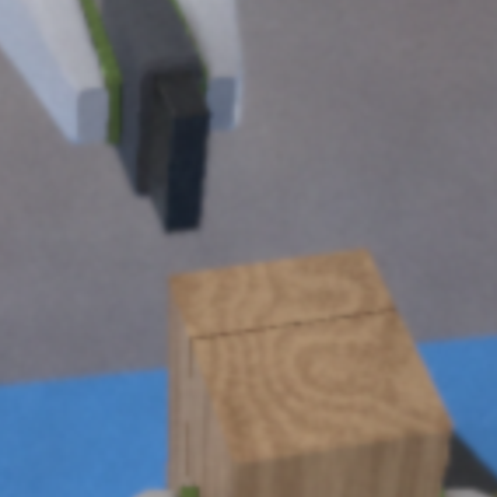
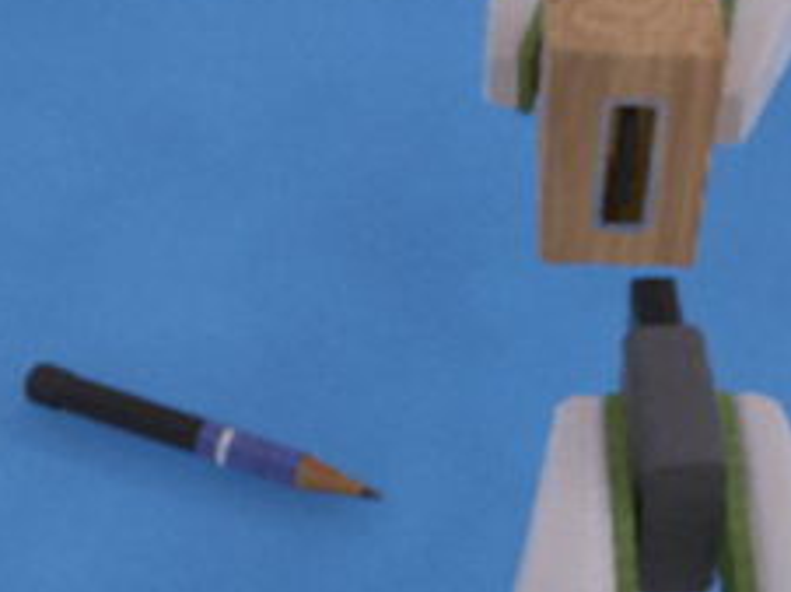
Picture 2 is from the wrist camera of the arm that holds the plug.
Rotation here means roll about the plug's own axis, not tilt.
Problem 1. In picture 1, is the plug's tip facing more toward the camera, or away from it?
toward
